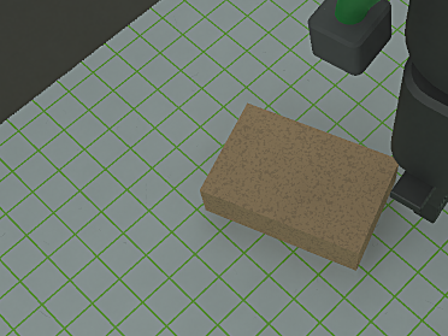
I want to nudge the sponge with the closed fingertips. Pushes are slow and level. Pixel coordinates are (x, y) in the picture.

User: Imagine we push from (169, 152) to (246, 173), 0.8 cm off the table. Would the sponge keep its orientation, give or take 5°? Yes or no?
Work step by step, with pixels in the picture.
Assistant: In the picture, it goes mostly right.
The center of mass is at (300, 185). Projected to the push's height, it's at (301, 189).
The push's line passes through the center of mass.
Pushing right, through the center of mass, slides it with almost no turn.
Answer: Yes
